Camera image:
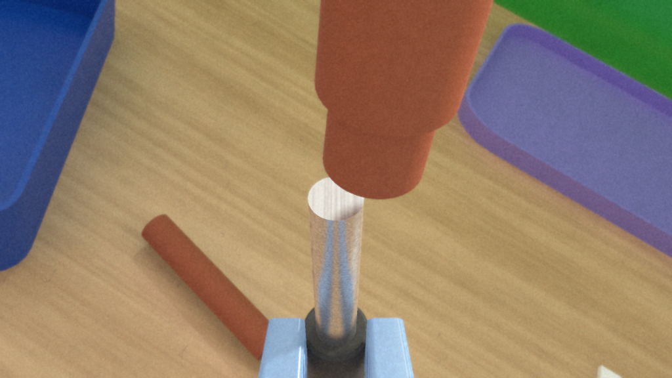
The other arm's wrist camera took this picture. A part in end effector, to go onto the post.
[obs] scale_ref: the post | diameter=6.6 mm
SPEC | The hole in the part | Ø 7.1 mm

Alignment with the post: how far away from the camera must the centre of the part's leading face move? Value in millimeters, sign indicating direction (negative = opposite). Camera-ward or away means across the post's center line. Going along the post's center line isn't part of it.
+1
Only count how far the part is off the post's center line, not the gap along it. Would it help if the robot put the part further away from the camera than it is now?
Yes
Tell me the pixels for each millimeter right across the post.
8.5
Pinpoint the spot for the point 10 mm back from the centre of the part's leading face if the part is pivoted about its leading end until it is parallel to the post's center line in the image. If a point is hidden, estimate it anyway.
(378, 91)
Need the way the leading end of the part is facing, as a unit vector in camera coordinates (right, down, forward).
[-0.09, 0.68, 0.73]
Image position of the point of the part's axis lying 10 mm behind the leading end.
(387, 87)
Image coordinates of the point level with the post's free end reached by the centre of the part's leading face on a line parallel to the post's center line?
(369, 204)
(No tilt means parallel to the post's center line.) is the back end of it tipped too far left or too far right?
right
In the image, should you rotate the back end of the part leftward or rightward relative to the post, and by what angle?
Leftward, 5°
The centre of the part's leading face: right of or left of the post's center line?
right
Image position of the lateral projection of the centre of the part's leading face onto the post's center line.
(336, 156)
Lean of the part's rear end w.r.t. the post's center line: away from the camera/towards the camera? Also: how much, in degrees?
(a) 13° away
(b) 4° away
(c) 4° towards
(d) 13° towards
b
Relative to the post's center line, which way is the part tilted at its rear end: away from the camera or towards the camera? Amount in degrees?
4° away
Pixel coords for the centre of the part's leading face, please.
(372, 163)
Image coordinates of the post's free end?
(336, 197)
